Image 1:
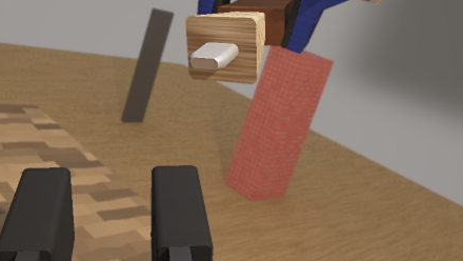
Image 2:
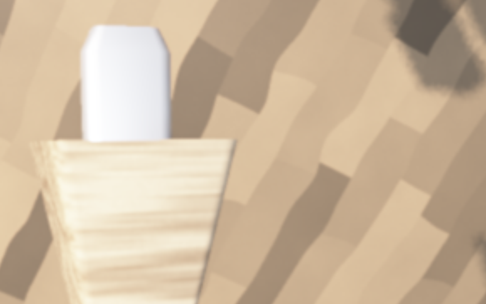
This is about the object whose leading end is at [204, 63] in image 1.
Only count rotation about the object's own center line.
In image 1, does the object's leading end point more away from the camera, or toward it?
toward
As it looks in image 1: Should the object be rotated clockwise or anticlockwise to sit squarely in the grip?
clockwise
